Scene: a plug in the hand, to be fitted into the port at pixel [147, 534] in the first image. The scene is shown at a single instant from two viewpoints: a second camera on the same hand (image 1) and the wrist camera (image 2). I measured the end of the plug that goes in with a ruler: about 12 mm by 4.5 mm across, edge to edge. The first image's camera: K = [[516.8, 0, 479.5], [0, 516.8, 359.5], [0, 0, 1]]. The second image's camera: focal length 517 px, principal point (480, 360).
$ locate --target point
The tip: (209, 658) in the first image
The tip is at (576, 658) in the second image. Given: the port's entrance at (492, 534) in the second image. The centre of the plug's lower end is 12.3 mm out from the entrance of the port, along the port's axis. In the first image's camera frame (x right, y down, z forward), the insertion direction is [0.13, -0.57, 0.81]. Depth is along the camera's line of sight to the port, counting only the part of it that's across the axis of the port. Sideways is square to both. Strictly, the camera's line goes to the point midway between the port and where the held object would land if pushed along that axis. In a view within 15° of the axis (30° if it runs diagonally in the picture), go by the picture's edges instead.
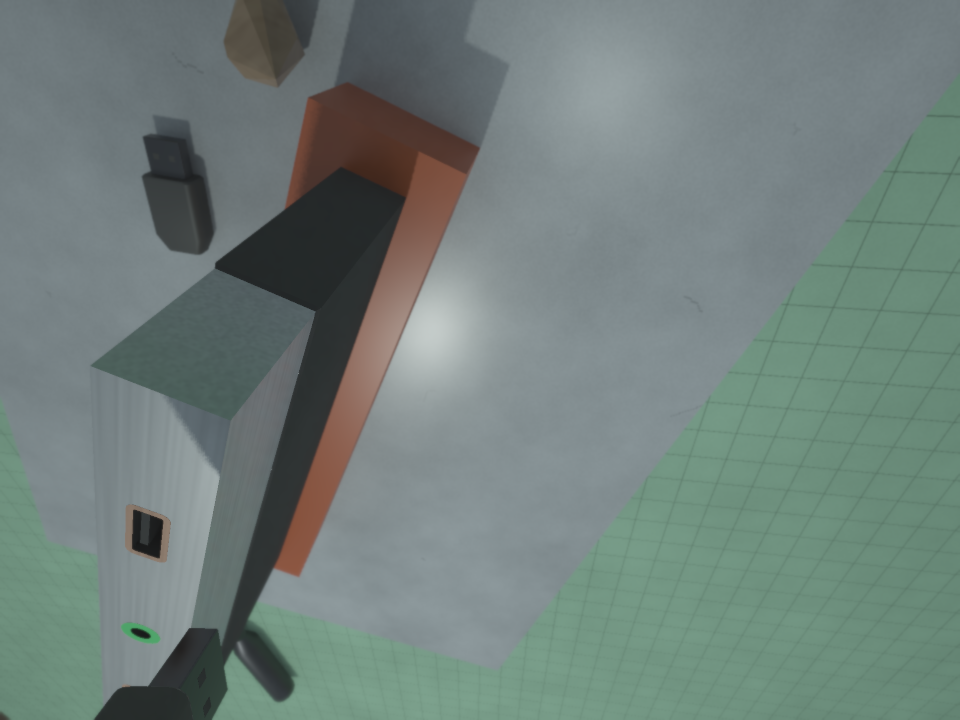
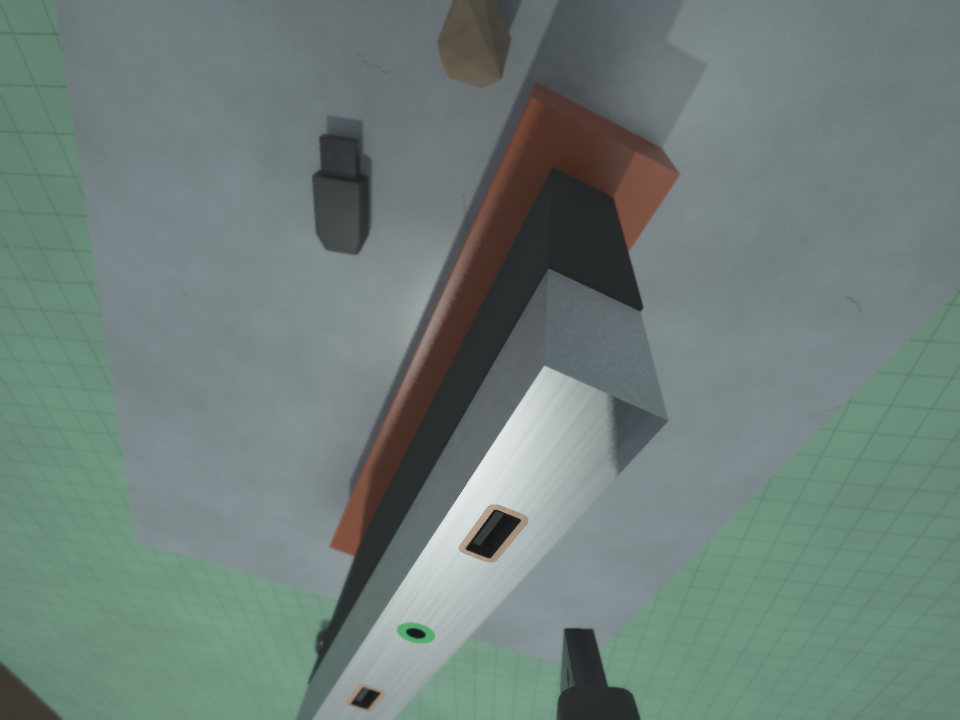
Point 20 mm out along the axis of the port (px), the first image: (48, 663)
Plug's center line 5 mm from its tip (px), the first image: (191, 687)
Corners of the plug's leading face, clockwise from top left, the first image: (188, 626), (218, 627), (228, 689), (200, 689)
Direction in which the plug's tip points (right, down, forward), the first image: [0.01, -0.28, 0.96]
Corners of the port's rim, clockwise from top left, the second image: (494, 508), (522, 519), (490, 559), (464, 549)
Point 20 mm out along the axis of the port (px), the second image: (476, 663)
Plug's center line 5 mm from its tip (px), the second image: (582, 687)
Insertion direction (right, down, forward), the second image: [0.13, -0.57, 0.81]
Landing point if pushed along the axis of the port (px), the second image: (574, 584)
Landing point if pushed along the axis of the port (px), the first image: (248, 584)
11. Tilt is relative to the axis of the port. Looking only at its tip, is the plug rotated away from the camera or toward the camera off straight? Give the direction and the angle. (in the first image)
Away from the camera, 19°
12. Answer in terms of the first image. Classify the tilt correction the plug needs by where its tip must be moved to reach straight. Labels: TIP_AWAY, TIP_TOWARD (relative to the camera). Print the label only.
TIP_TOWARD
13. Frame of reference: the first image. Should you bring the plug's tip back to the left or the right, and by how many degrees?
The left, 5°
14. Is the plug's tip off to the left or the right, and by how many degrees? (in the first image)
The right, 5°
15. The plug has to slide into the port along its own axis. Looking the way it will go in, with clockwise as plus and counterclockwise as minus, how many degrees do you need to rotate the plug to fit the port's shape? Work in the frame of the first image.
+24°
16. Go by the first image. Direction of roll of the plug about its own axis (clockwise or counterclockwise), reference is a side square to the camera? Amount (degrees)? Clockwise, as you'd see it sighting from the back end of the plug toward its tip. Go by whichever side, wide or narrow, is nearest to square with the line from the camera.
Counterclockwise, 32°
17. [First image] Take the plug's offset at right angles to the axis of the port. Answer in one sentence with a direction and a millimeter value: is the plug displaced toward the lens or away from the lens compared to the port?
It is displaced 1.2 mm away from the lens.
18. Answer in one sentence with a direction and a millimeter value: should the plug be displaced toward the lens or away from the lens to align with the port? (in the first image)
It should be displaced 1.2 mm toward the lens.
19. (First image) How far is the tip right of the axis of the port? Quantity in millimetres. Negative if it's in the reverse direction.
+18.3
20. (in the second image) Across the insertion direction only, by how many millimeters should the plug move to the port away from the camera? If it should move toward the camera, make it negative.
-11.8 mm
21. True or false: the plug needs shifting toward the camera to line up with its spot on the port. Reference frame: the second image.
True
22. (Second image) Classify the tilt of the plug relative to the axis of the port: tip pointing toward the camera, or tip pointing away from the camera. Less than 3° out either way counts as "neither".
Away
